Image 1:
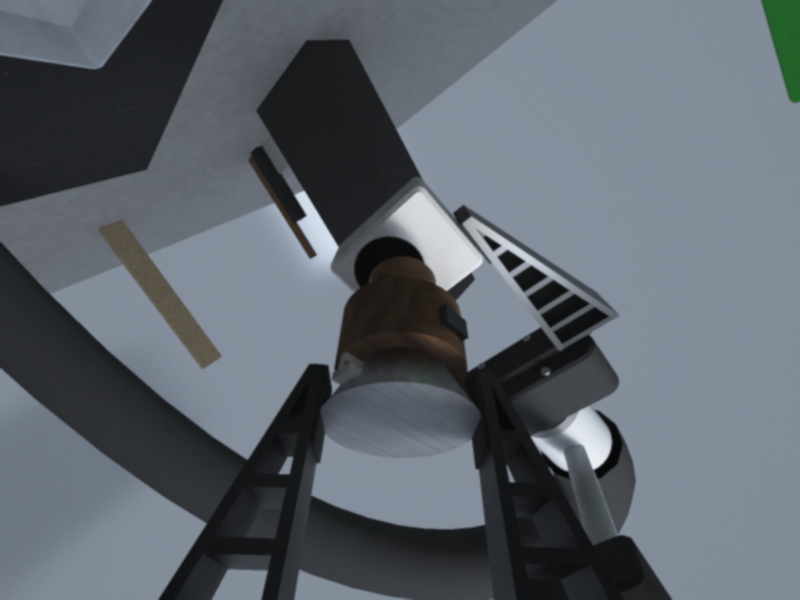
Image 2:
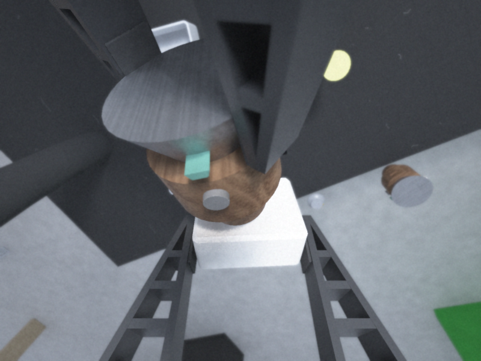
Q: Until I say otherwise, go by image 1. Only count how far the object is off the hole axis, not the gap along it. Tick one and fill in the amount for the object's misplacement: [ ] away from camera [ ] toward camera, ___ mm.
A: Away from camera, 2.5 mm
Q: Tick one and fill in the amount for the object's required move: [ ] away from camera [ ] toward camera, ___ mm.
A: Toward camera, 2.5 mm
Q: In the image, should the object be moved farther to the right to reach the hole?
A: No
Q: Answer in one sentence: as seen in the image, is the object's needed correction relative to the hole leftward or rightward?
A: Its needed correction is leftward.
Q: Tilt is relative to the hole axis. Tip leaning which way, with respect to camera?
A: Toward the camera.
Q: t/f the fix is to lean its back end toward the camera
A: true
